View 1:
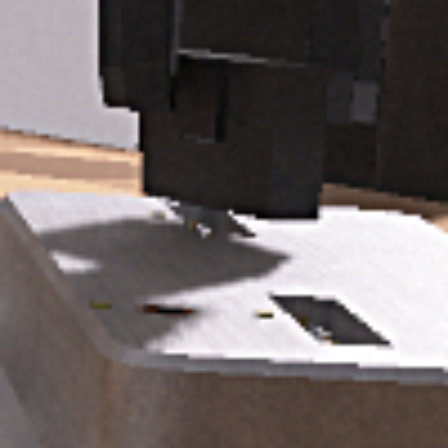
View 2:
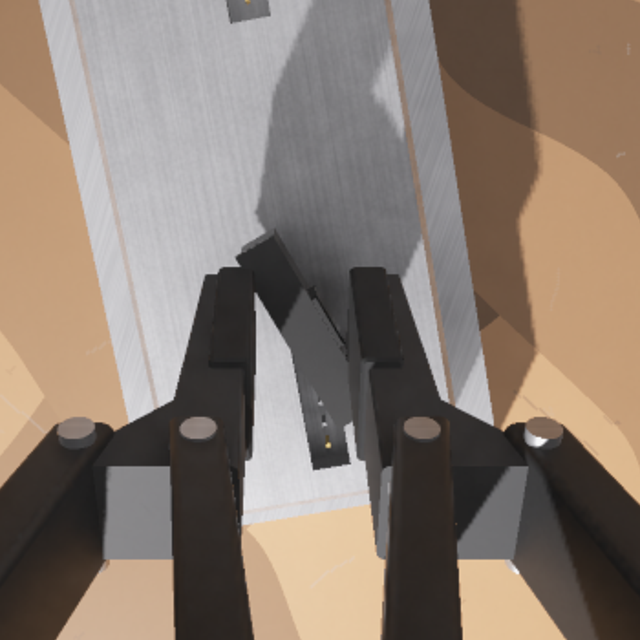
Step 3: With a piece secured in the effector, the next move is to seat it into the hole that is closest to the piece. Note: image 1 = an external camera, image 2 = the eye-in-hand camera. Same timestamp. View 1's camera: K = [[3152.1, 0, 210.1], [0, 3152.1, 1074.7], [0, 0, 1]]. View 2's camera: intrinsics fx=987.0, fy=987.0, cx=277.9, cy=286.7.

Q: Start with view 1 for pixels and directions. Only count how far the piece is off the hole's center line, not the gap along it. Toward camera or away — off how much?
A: 14 mm toward the camera.
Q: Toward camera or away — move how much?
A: 14 mm away from the camera.
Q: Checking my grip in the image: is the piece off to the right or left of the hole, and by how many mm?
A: Right, 2 mm
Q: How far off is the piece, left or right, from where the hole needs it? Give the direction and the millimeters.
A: 2 mm right
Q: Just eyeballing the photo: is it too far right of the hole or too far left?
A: It's too far right.
